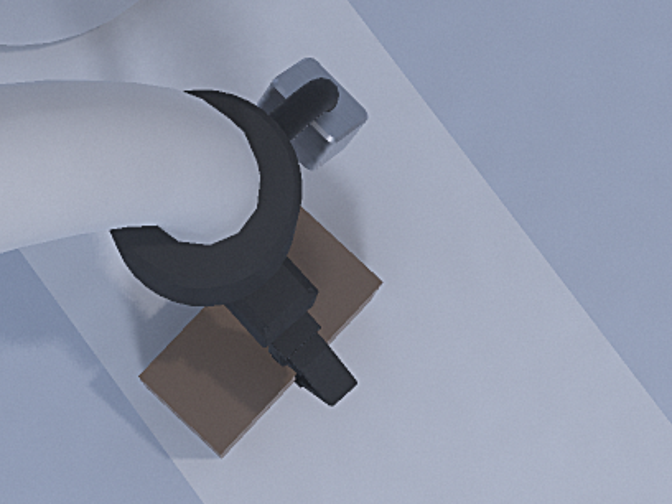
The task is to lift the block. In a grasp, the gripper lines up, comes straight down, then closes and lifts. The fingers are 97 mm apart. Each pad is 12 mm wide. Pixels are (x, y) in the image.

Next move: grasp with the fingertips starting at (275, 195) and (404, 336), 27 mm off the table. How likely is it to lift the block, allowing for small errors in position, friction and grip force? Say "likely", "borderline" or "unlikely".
likely
